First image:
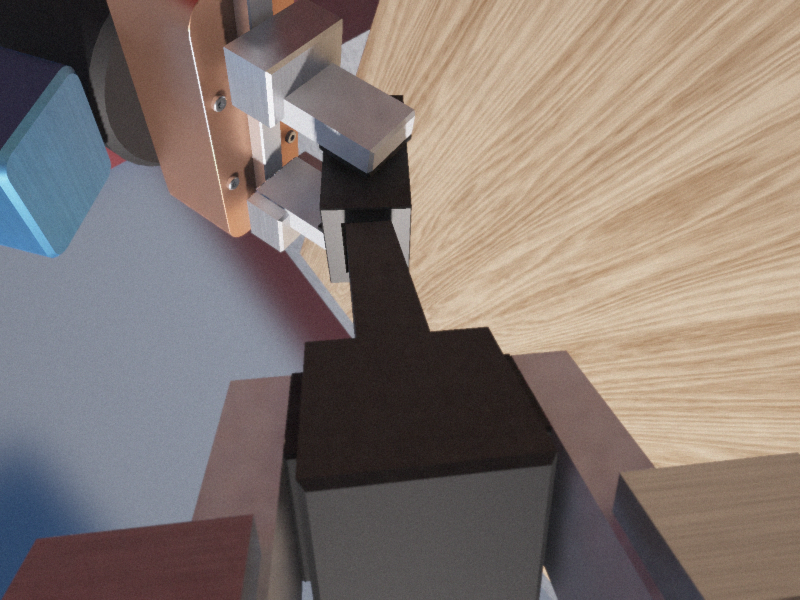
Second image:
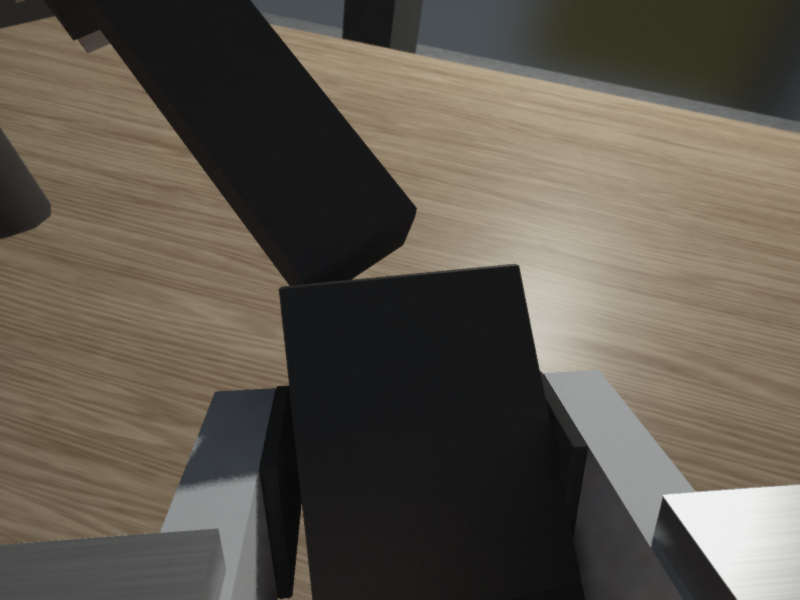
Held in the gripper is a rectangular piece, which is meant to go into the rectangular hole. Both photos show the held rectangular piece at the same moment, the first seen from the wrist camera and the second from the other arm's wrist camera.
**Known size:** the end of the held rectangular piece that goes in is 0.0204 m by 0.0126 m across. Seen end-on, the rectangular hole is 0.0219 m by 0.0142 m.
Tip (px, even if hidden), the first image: (370, 256)
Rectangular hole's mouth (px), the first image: (367, 248)
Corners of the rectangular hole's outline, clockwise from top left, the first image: (340, 223), (392, 221), (392, 271), (346, 272)
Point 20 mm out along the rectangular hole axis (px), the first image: (368, 304)
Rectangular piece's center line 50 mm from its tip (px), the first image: (388, 345)
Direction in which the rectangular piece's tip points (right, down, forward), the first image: [-0.12, -0.43, 0.89]
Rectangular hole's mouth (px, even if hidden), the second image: (388, 294)
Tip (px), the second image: (362, 262)
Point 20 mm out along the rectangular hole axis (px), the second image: (370, 173)
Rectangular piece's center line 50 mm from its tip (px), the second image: (184, 32)
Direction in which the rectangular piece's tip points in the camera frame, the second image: [0.61, 0.78, -0.14]
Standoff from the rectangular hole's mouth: 5.6 mm
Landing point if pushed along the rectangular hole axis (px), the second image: (366, 298)
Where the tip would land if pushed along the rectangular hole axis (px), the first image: (369, 241)
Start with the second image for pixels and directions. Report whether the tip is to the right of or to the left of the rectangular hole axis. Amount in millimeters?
Left, 3.4 mm
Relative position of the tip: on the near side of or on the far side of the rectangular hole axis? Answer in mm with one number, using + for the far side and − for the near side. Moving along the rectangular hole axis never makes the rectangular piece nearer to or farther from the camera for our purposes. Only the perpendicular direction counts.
0.1
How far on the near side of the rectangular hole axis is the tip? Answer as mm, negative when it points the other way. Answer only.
-0.1
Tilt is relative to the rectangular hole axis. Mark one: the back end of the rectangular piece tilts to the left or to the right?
left
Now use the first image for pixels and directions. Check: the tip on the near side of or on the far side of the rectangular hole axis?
Near side
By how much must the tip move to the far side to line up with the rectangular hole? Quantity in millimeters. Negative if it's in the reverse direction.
3.3
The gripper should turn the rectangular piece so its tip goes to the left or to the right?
So the tip goes to the right.
